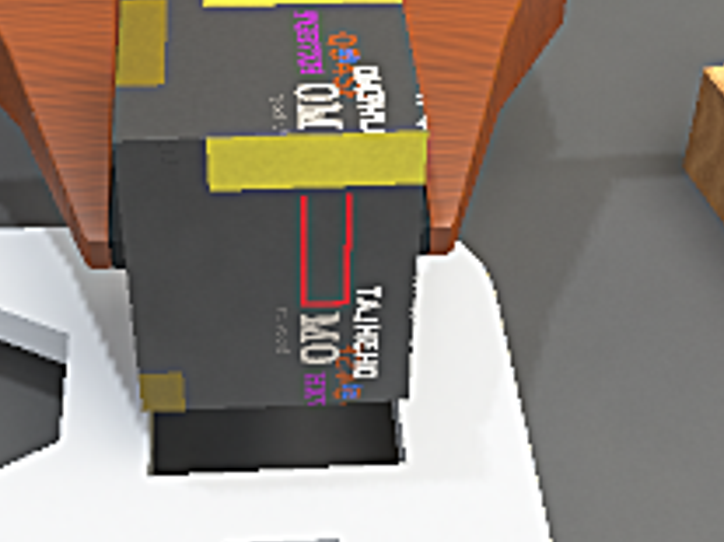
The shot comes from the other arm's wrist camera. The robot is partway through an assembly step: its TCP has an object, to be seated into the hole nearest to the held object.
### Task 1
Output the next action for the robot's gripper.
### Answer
It's lined up and straight, so push it straight in.
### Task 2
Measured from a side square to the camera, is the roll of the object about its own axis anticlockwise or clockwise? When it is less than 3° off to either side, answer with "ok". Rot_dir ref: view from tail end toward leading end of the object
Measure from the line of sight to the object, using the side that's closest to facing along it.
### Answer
ok
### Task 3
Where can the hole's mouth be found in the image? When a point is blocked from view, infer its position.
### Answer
(272, 376)
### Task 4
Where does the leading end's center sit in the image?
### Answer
(270, 314)
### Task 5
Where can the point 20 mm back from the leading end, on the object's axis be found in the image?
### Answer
(268, 192)
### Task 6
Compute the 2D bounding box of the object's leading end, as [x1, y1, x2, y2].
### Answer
[142, 228, 408, 412]
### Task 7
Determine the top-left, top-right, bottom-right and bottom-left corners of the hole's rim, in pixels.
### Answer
(152, 298), (382, 288), (407, 463), (147, 476)
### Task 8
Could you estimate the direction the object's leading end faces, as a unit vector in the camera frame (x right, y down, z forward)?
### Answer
[-0.01, 0.73, 0.68]
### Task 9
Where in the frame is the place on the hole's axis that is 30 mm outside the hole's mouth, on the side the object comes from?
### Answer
(267, 201)
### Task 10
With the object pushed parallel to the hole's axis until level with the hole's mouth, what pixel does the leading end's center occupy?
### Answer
(272, 377)
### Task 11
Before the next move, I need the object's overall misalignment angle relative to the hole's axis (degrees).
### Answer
0
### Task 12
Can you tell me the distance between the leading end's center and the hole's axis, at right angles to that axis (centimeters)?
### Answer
0.02
